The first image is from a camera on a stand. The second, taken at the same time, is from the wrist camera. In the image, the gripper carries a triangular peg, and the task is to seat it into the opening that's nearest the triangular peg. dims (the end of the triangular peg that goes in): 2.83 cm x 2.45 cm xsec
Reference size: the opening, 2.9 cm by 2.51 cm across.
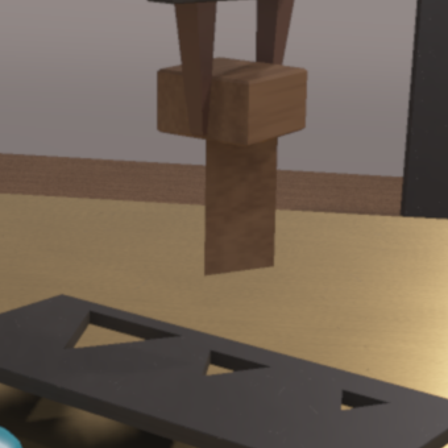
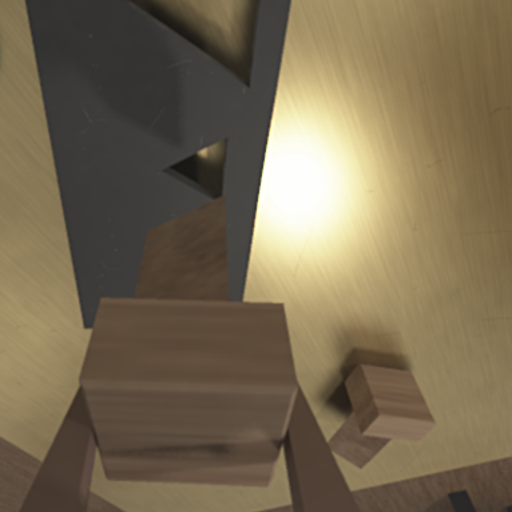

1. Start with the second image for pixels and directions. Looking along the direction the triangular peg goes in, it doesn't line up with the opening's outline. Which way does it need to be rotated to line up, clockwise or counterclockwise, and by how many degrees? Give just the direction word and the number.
clockwise 2
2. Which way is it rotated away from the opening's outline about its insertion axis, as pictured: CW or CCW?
CCW
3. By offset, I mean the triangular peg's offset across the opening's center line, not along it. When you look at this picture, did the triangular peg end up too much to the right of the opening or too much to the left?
left
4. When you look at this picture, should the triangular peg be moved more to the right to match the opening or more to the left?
right
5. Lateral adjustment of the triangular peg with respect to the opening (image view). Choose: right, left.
Right
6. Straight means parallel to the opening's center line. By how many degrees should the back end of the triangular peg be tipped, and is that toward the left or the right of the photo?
2°, toward the right.
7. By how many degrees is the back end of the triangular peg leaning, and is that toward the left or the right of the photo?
2°, toward the left.
